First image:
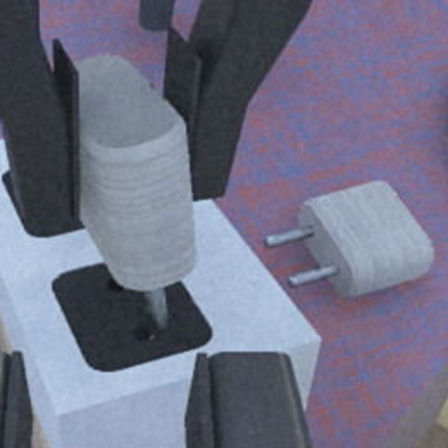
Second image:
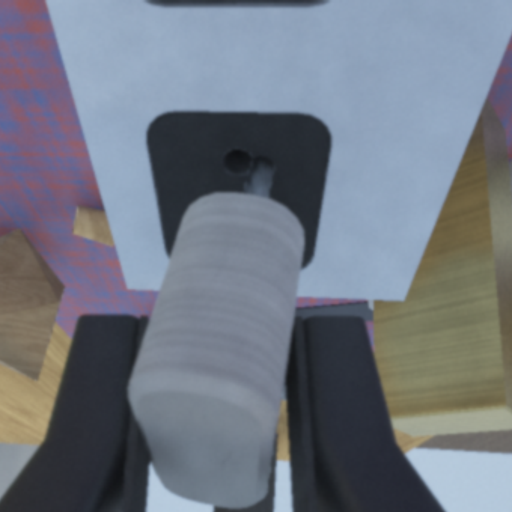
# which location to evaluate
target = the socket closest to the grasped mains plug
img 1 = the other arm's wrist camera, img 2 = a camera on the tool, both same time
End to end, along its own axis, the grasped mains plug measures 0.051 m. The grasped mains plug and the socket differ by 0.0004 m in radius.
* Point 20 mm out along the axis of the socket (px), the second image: [230, 288]
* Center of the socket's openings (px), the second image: [238, 204]
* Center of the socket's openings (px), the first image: [128, 307]
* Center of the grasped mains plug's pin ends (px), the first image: [145, 301]
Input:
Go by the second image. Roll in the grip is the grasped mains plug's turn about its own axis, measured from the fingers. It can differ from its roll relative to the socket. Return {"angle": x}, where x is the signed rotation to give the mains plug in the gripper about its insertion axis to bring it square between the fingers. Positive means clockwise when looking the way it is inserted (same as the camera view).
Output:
{"angle": 1.8}
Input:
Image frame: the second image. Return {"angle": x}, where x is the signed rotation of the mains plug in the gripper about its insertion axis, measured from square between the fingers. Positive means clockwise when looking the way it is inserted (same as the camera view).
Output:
{"angle": -1.8}
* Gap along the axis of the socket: 0.6 mm
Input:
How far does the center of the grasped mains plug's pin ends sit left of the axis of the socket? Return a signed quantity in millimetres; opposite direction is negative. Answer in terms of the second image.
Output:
-4.2
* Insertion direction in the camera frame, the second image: [0.09, -0.86, 0.50]
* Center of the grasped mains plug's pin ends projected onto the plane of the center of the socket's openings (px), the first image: [145, 302]
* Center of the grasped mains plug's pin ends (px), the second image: [260, 207]
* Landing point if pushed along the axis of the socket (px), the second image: [260, 205]
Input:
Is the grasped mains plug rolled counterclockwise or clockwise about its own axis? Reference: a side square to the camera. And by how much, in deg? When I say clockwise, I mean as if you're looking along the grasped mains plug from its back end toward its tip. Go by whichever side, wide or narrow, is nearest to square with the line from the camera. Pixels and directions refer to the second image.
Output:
Counterclockwise, 7.8 degrees
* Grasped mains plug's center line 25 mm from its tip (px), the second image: [237, 312]
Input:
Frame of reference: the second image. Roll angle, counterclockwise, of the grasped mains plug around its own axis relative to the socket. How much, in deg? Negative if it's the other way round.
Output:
-0.3
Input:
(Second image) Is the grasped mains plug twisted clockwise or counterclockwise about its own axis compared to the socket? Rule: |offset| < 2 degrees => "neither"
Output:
neither
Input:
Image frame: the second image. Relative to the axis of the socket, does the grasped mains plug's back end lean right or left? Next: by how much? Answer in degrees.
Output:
Left, 6.3 degrees
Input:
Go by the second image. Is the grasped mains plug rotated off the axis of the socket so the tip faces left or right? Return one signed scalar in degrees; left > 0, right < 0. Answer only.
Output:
-6.3
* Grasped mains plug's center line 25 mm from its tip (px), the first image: [130, 213]
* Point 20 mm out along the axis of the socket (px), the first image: [126, 238]
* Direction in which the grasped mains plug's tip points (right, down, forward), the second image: [0.20, -0.83, 0.51]
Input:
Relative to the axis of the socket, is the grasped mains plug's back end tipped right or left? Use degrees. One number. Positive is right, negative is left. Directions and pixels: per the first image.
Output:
-6.4
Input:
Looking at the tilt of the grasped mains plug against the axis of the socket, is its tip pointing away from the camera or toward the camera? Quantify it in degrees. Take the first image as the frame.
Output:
Away, 0.6 degrees
